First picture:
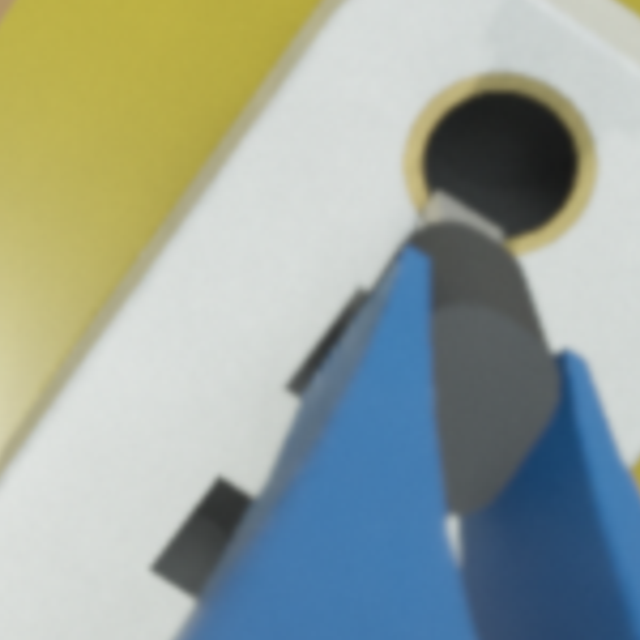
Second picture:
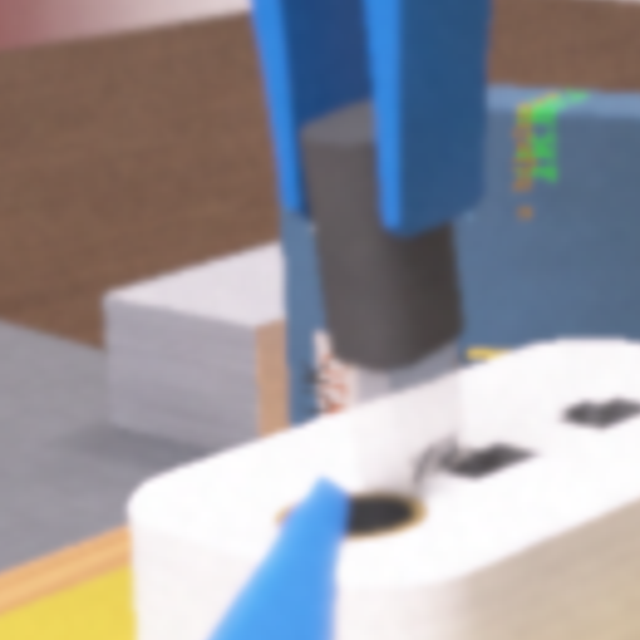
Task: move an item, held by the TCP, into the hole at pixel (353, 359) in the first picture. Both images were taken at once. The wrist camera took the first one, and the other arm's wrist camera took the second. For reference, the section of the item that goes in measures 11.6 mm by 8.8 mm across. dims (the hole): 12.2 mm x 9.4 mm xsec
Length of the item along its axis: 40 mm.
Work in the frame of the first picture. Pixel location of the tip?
(431, 264)
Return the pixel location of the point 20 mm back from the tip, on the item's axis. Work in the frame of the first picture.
(442, 328)
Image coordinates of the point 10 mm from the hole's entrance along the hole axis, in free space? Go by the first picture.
(345, 406)
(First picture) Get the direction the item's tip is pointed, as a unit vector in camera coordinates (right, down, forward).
[-0.05, -0.16, 0.99]
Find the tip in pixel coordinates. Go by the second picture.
(414, 470)
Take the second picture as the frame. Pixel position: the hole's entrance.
(487, 461)
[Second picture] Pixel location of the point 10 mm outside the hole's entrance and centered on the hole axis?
(485, 377)
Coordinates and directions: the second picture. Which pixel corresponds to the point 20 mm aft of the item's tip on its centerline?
(392, 301)
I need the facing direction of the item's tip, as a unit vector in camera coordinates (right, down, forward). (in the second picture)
[0.11, 0.93, 0.35]
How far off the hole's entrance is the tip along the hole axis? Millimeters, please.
2.3 mm
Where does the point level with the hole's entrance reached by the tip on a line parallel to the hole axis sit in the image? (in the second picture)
(415, 490)
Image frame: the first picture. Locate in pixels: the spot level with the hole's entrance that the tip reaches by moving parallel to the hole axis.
(432, 254)
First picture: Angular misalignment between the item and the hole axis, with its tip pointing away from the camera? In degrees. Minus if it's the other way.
7
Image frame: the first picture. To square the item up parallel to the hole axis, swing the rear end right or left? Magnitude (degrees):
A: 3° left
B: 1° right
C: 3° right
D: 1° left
A
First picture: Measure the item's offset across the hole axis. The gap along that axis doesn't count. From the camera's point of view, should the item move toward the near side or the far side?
Toward the far side.
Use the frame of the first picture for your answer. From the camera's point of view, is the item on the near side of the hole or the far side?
The near side.
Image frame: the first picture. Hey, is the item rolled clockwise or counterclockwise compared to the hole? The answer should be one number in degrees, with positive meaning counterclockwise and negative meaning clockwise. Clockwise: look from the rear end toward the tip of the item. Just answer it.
2
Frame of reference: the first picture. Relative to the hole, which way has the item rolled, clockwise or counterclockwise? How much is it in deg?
2° counterclockwise
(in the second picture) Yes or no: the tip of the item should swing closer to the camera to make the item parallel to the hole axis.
Yes
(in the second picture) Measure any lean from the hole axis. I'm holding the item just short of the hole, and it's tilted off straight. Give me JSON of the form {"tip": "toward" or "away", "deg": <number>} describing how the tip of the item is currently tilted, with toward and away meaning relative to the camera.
{"tip": "away", "deg": 6}
